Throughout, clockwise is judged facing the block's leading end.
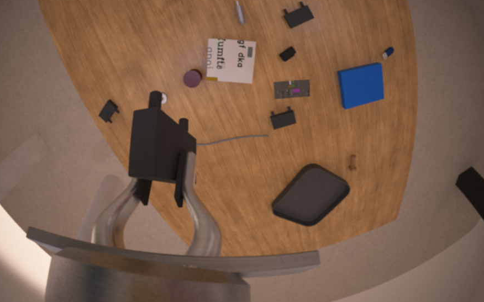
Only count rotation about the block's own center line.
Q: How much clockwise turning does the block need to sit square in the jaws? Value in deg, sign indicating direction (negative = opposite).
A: -12
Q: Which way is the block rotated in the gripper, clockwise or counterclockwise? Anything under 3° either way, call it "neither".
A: Clockwise
